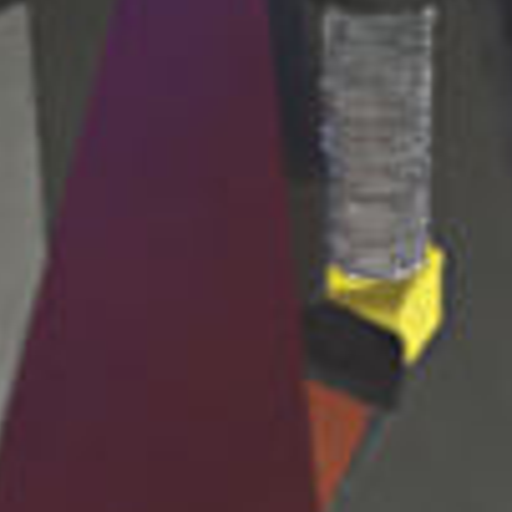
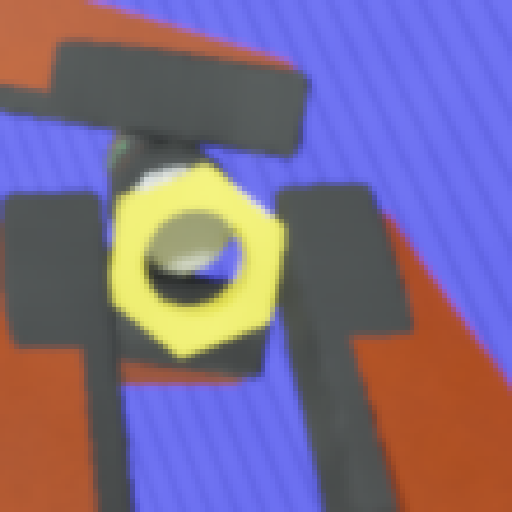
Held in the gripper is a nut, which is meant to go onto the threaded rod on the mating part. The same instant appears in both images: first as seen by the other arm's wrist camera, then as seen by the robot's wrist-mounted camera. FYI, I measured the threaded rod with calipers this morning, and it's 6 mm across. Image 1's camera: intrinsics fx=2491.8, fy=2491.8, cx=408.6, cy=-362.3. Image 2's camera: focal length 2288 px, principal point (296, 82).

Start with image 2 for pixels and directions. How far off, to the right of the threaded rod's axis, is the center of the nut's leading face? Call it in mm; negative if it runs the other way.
0.4
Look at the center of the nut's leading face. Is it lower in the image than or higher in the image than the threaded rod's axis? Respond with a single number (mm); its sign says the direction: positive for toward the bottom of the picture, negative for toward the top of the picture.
1.9
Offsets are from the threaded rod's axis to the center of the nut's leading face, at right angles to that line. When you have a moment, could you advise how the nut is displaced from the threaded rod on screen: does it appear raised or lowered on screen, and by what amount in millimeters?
Lowered, 1.9 mm
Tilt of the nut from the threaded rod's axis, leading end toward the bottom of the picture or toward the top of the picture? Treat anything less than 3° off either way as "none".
none
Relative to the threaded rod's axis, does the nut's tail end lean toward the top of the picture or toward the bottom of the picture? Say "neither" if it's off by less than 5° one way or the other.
neither
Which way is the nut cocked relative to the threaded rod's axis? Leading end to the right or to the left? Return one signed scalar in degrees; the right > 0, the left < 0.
-3
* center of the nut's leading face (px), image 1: (342, 253)
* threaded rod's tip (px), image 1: (375, 253)
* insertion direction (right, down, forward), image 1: [0.01, -0.93, -0.36]
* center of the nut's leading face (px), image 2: (189, 255)
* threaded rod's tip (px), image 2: (183, 224)
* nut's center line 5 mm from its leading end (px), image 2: (196, 262)
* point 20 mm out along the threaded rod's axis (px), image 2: (196, 246)
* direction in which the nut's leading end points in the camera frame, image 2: [-0.13, 0.00, 0.99]
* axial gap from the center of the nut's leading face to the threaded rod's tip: 0.4 mm
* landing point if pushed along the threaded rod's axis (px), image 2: (188, 255)
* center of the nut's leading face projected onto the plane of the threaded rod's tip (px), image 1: (342, 248)
